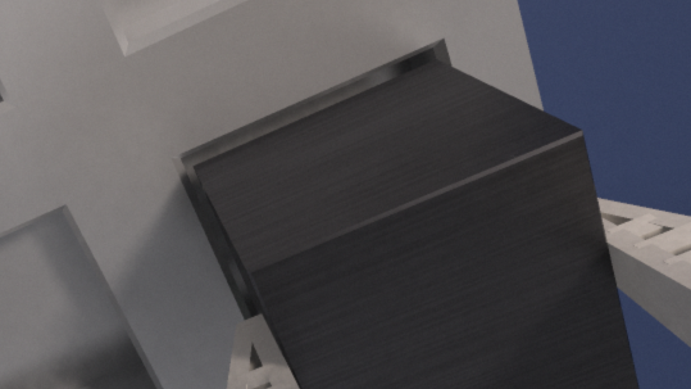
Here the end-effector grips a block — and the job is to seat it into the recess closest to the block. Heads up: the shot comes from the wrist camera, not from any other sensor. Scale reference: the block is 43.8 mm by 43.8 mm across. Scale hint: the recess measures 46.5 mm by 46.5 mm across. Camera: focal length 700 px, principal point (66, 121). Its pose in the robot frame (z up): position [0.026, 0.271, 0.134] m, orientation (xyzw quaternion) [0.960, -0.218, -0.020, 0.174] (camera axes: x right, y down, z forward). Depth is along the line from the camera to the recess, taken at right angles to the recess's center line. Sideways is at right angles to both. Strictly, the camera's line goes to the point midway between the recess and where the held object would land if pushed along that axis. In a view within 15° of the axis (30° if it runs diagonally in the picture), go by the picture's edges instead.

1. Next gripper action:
It's lined up and straight, so slide it straight in.

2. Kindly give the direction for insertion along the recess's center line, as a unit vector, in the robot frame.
[0.00, 0.00, -1.00]

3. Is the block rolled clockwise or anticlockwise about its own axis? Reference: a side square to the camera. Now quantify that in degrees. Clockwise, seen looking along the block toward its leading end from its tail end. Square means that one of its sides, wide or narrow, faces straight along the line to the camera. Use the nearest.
18° clockwise

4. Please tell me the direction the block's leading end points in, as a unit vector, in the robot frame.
[0.00, 0.00, -1.00]

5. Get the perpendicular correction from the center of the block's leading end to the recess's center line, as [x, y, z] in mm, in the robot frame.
[0.0, -0.7, 0.0]
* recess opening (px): (346, 215)
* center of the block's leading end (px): (349, 216)
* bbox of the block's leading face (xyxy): [192, 58, 494, 351]
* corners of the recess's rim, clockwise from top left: (181, 161), (437, 49), (499, 265), (269, 356)
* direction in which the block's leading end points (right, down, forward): [-0.04, -0.34, 0.94]
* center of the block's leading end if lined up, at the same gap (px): (350, 219)
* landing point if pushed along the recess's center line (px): (345, 212)
